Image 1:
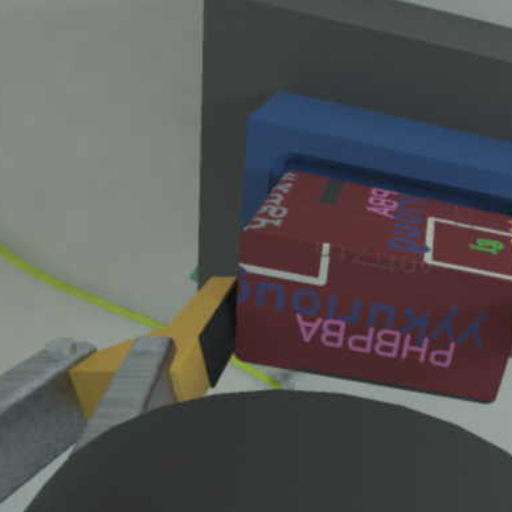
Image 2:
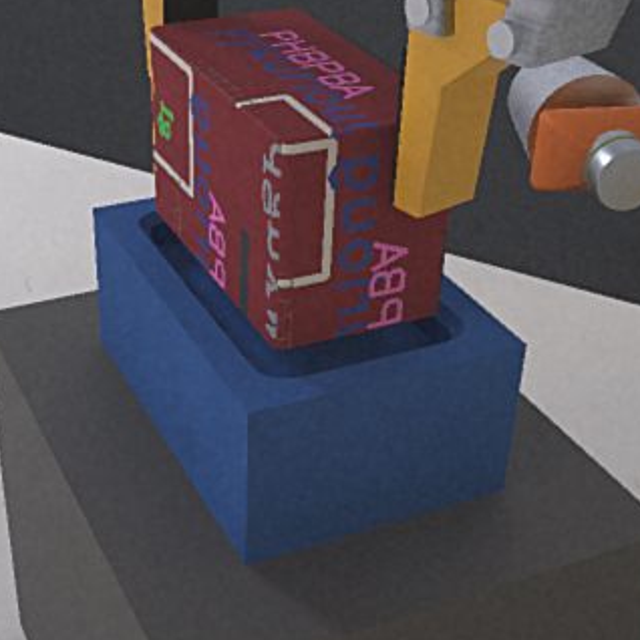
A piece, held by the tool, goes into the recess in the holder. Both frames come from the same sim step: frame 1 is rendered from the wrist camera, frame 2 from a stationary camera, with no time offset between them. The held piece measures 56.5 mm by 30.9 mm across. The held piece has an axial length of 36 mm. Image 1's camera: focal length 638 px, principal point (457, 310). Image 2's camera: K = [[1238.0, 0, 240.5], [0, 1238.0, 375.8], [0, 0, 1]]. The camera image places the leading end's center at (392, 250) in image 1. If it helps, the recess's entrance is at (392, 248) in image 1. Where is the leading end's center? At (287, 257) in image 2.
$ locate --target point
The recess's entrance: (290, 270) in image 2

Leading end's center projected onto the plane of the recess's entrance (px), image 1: (393, 246)
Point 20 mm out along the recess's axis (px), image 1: (385, 285)
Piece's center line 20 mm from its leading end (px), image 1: (384, 288)
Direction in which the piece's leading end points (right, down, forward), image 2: [-0.01, 0.83, 0.55]
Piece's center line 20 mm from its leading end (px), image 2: (290, 153)
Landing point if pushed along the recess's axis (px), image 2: (286, 270)

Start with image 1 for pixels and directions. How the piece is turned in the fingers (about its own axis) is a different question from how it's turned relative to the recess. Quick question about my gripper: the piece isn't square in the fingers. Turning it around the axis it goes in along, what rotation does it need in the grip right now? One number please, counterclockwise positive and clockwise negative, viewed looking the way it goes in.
13°

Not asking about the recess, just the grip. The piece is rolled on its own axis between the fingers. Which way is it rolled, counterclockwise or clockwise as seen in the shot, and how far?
Clockwise, 13°
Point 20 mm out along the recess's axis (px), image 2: (293, 168)

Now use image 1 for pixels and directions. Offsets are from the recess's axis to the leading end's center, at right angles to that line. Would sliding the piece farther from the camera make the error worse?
No

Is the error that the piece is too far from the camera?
No
